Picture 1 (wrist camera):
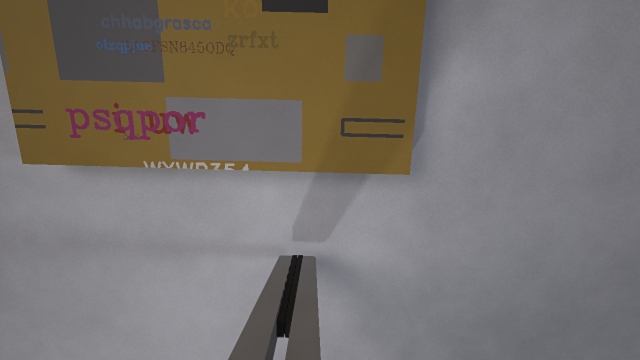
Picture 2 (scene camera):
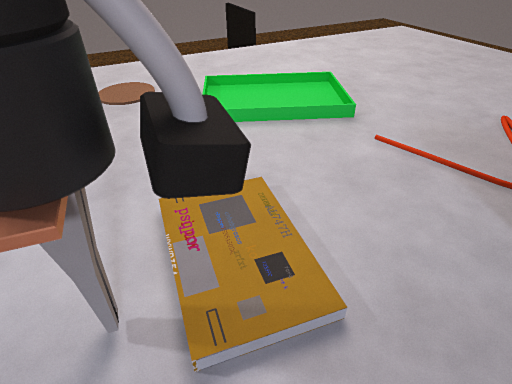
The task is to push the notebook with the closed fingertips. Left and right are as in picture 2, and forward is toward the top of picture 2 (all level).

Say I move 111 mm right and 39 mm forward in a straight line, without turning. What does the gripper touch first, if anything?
The notebook
